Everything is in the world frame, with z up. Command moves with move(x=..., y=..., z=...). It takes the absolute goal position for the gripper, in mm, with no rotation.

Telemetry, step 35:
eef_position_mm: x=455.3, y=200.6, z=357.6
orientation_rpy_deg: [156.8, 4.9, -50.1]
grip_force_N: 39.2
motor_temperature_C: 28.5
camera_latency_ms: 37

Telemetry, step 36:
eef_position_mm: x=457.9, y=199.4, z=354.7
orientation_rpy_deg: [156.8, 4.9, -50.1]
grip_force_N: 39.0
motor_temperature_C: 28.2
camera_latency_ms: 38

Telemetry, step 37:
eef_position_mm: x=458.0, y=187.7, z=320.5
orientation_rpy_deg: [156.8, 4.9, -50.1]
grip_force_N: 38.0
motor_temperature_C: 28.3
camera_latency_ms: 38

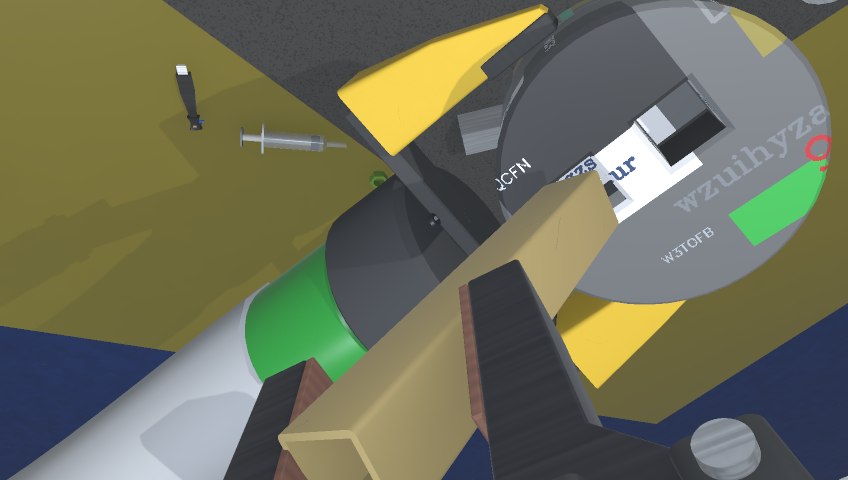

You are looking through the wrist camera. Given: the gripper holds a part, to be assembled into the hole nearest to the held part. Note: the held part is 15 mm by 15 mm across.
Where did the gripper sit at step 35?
x=455.3, y=200.6, z=357.6

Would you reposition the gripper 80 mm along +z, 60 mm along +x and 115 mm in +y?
move(x=518.0, y=302.7, z=400.5)

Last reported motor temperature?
28.3 C
